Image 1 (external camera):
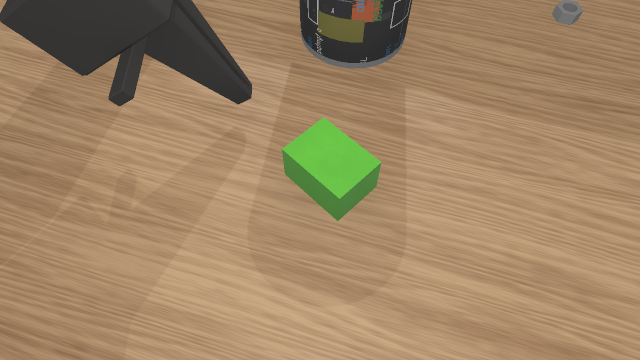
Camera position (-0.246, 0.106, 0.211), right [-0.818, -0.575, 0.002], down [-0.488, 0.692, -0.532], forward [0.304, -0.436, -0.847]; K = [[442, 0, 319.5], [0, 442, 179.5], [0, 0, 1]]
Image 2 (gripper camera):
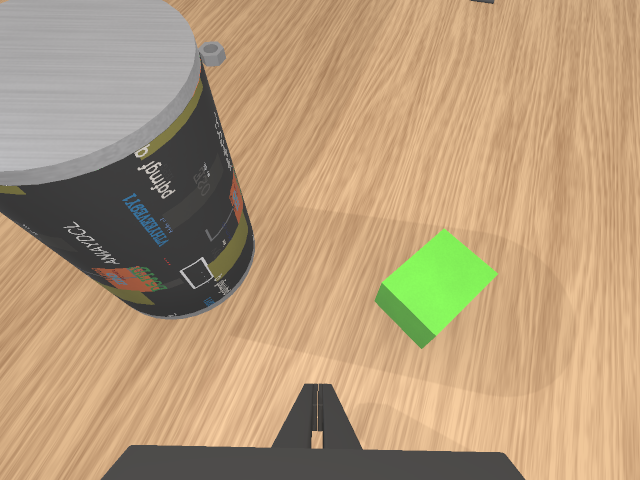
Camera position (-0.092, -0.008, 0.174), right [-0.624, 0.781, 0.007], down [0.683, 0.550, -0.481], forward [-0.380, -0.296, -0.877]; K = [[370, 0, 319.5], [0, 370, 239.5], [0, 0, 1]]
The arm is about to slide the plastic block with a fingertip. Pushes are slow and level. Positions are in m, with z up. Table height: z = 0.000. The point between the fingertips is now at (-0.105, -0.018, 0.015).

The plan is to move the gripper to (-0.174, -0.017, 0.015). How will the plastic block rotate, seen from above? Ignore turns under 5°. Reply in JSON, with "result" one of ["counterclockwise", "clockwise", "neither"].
{"result": "clockwise"}
